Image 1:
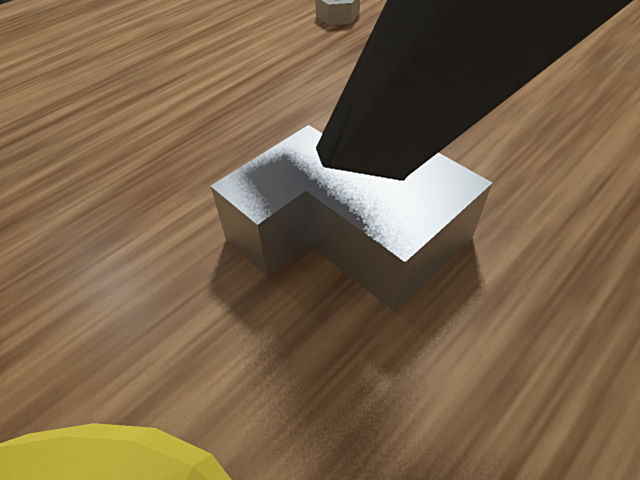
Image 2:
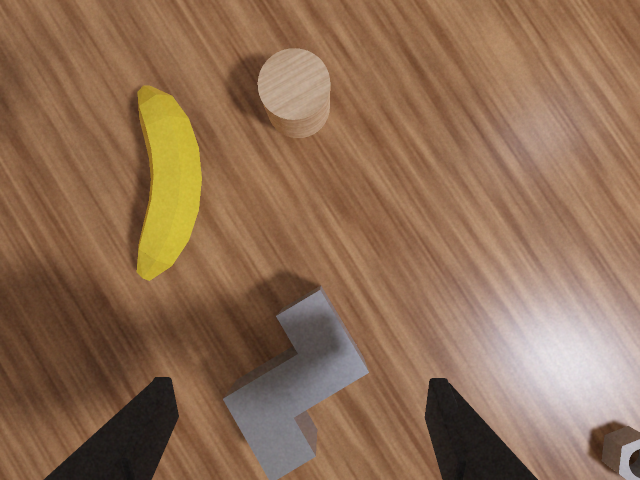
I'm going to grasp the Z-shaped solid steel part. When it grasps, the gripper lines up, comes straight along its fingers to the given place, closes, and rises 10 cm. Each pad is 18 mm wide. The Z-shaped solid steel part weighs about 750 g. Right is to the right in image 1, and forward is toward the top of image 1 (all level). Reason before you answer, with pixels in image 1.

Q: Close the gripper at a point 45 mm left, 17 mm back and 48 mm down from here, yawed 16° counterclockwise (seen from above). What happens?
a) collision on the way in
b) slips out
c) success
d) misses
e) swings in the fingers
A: Open fingertips: (138, 133) and (237, 317)
Their height above the table: 34 mm
Way in: clear.
Between the pads: nothing. They close 5 mm to the side of it.
Answer: d
